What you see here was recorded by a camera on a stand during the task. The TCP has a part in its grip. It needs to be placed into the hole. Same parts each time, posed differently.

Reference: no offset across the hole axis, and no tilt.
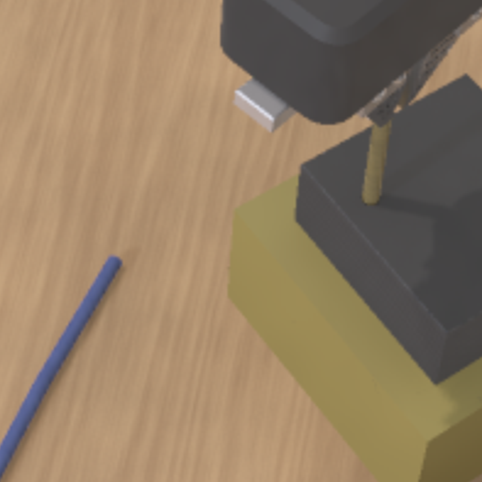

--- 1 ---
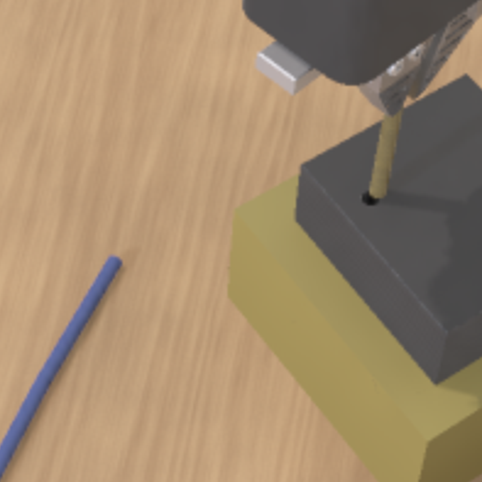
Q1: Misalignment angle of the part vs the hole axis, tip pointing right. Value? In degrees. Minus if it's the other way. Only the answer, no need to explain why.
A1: -1
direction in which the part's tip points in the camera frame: [-0.13, 0.63, 0.77]
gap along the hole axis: 2.1 mm

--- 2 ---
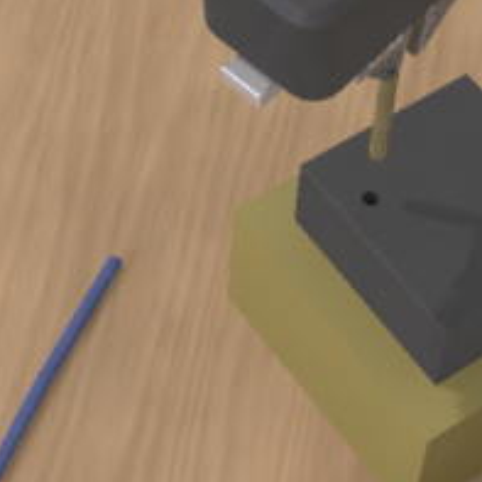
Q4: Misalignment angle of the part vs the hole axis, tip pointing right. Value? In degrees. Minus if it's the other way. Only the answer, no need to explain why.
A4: 0
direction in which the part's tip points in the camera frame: [-0.10, 0.60, 0.79]
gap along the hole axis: 22.8 mm

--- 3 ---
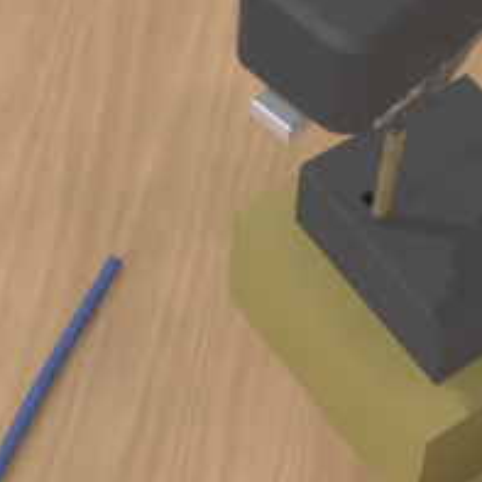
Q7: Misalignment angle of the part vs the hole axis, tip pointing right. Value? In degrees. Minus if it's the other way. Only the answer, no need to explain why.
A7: -1
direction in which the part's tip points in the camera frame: [-0.13, 0.63, 0.76]
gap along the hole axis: 4.1 mm

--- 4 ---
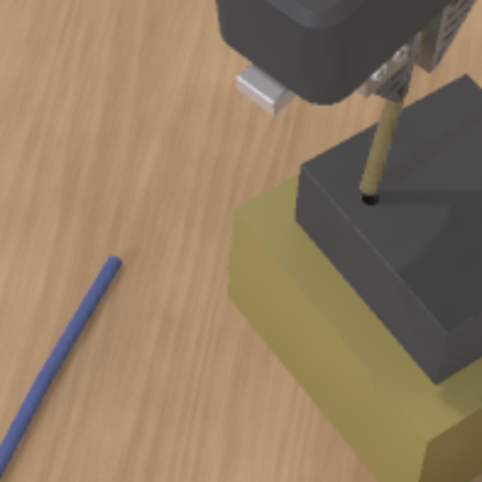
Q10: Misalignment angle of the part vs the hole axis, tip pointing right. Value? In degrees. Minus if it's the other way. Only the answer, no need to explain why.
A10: -5
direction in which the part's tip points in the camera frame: [-0.22, 0.70, 0.68]
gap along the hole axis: 3.9 mm

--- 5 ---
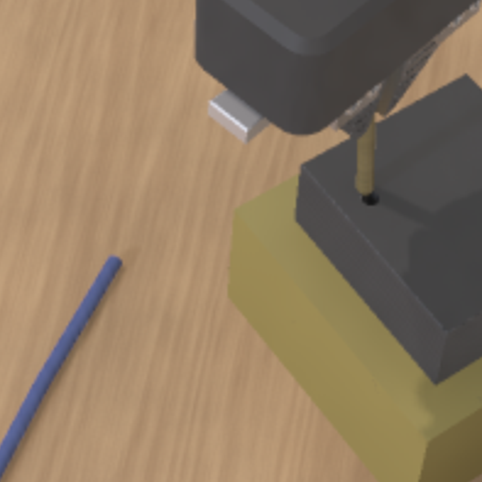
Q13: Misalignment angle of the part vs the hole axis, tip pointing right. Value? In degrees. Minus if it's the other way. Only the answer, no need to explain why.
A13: 3
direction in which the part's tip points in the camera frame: [-0.03, 0.50, 0.87]
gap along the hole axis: 1.3 mm

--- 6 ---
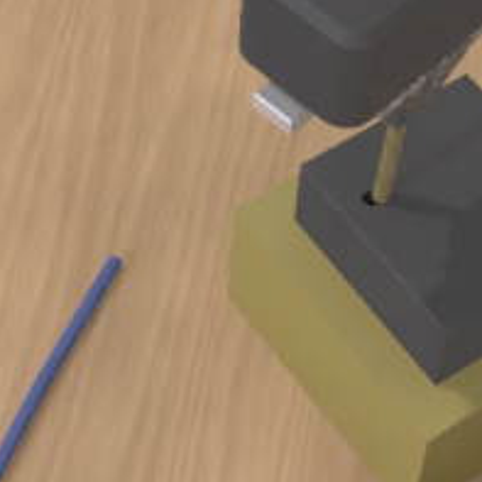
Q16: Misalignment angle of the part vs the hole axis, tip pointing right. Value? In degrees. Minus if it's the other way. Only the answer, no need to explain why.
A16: -2
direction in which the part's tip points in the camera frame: [-0.14, 0.58, 0.80]
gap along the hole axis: 0.3 mm

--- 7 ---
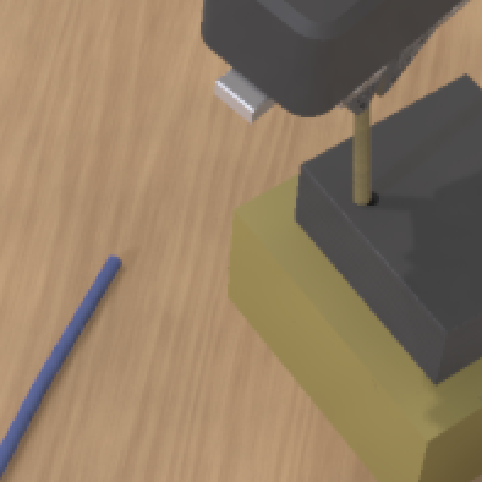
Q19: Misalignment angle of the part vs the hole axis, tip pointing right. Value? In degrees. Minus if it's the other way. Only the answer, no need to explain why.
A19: 5
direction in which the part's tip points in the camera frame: [-0.02, 0.68, 0.73]
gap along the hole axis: 1.5 mm
